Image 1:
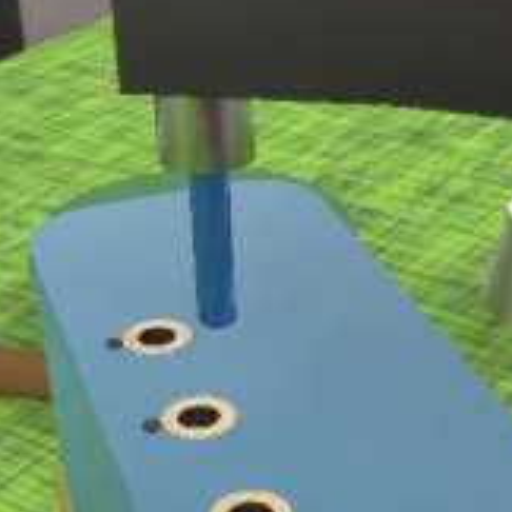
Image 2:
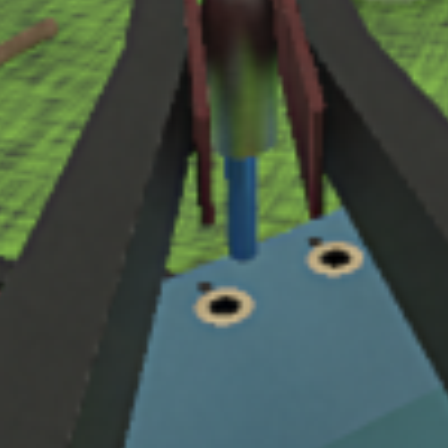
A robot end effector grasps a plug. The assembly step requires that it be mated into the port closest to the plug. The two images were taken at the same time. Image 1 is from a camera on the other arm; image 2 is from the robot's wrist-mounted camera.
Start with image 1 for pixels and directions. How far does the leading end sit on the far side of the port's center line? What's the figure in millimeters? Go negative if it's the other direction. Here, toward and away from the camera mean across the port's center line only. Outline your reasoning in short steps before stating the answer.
Image 1: leading end at (217, 322), port at (198, 417)
Image 2: leading end at (243, 255), port at (224, 306)
Let g be the gap along the axis, d the offset away from image 1's camera, and s the offset to the right in image 1
s ≈ 2.7 mm
In image 1 it looks 9.5 mm out along the axis: 0.84 g + 0.55 d - 0.01 s = 9.5
In image 2 it looks 3.0 mm across the axis (right is positive): 0.97 d + 0.25 s = 3.0
Solving: g = 9.8 mm, d = 2.4 mm
So: 2.4
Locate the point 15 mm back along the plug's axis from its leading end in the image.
(209, 185)
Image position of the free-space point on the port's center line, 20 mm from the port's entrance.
(183, 246)
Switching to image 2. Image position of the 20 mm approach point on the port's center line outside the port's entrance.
(212, 184)
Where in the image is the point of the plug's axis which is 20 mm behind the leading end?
(239, 124)
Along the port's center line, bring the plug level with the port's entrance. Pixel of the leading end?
(247, 313)
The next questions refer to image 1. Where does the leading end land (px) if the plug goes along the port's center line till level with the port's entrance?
(223, 402)
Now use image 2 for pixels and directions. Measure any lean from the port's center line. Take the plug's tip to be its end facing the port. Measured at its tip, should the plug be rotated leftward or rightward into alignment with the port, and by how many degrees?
Rightward, 3°
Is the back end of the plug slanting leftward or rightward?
It slants rightward.
